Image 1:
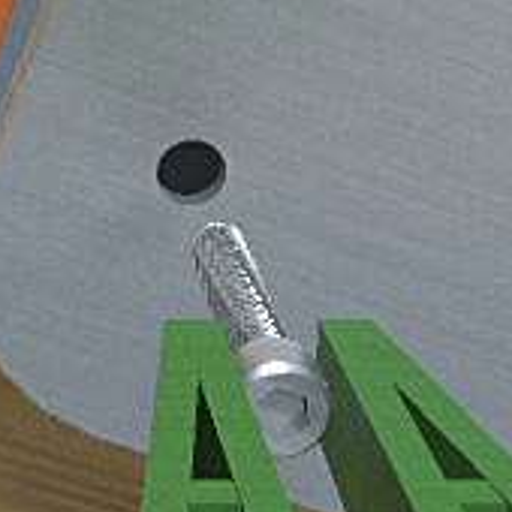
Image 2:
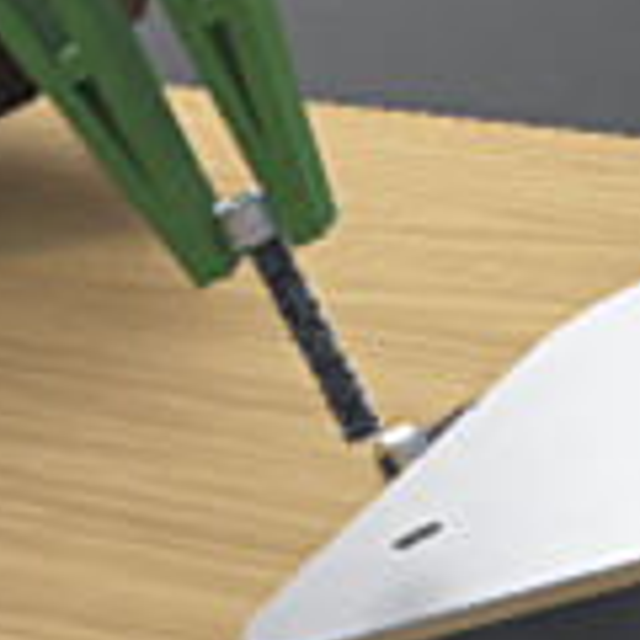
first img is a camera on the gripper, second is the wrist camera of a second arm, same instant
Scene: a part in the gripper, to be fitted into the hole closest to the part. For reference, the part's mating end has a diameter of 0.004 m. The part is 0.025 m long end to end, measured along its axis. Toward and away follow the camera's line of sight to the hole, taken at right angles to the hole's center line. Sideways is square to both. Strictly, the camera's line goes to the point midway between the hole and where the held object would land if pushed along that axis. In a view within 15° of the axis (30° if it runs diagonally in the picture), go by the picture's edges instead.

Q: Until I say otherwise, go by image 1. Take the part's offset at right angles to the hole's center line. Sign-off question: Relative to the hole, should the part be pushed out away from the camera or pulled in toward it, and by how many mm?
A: In toward the camera, 1.4 mm
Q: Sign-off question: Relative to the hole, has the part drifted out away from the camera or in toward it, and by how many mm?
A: Out away from the camera, 1.4 mm
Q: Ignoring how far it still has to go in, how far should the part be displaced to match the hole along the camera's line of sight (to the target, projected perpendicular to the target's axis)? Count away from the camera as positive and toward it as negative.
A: -1.4 mm
